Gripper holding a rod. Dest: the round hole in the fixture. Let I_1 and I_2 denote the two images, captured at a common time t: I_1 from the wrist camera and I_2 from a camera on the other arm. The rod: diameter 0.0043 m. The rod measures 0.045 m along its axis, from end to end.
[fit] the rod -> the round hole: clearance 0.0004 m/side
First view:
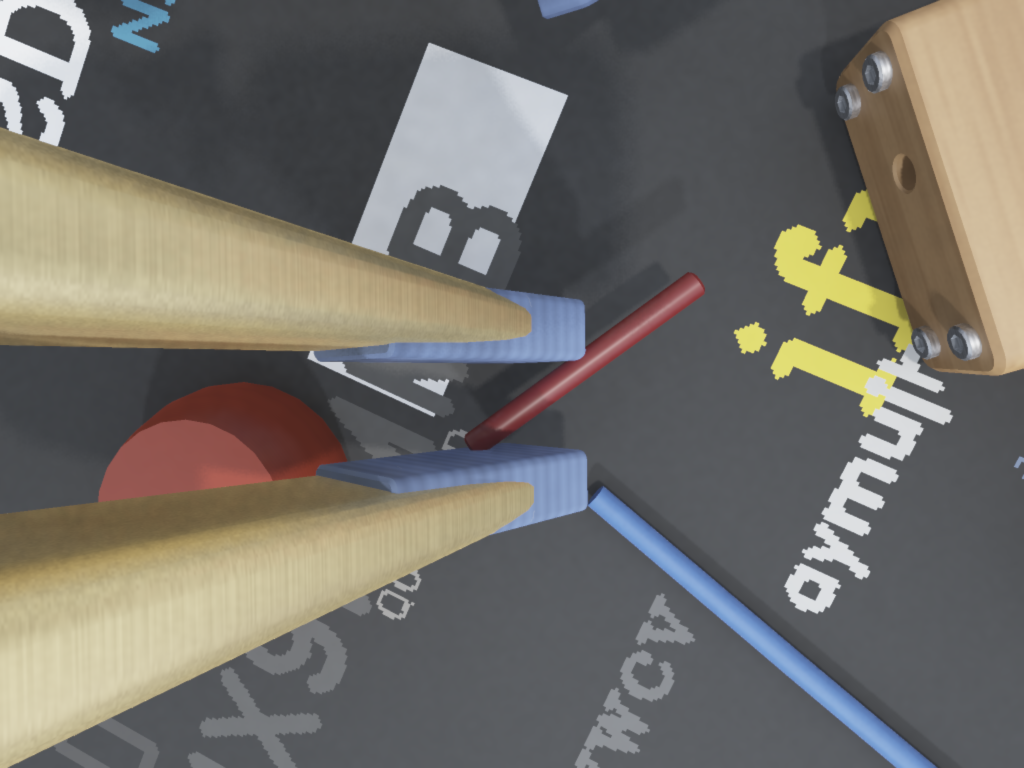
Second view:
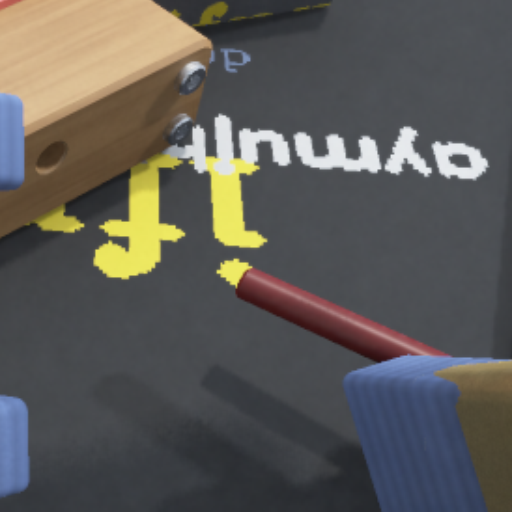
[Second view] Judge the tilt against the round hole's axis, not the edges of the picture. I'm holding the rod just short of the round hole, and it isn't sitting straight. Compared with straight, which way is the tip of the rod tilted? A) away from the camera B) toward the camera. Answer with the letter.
B
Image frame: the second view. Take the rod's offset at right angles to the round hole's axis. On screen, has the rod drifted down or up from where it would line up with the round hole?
Up
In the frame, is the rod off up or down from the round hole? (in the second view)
up
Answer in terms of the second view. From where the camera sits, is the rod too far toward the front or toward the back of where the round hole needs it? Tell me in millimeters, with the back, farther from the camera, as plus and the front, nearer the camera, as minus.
+3 mm
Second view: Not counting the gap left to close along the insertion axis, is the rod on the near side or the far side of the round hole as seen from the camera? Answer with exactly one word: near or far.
far
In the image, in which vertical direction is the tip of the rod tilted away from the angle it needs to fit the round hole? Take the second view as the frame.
Down
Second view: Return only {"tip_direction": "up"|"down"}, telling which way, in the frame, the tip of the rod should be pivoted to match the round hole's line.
{"tip_direction": "up"}
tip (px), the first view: (698, 281)
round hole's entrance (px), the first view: (903, 173)
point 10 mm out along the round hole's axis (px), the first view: (834, 198)
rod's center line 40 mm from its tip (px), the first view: (493, 430)
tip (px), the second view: (241, 281)
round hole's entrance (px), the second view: (52, 157)
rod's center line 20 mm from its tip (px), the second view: (400, 353)
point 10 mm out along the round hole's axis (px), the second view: (96, 197)
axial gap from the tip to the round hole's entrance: 32 mm
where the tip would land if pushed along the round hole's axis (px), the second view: (80, 142)
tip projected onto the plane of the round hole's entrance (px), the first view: (915, 207)
